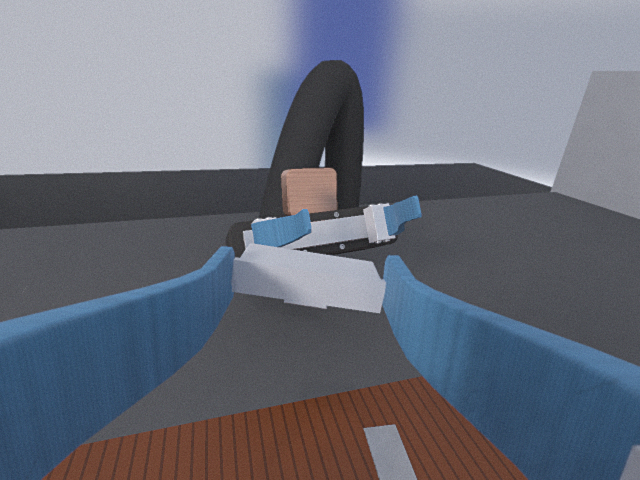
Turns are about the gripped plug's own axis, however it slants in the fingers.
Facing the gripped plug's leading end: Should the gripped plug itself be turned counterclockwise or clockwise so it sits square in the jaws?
Clockwise
